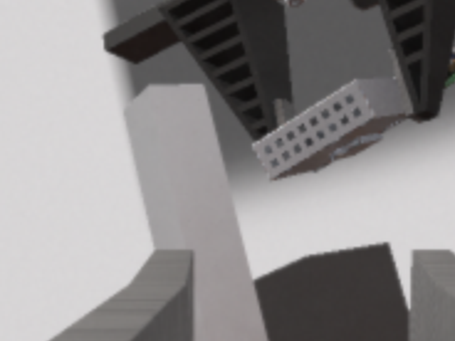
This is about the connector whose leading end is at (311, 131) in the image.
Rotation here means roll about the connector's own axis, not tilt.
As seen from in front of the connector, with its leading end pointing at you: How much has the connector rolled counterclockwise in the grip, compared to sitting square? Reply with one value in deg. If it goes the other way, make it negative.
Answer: 9

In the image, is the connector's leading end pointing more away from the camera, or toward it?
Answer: toward

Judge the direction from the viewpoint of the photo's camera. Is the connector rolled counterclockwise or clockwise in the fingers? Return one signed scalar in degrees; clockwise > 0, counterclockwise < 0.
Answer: -9

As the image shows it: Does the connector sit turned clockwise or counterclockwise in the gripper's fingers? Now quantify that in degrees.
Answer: 9° counterclockwise

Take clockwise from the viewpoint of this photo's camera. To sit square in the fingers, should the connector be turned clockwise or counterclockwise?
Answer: clockwise
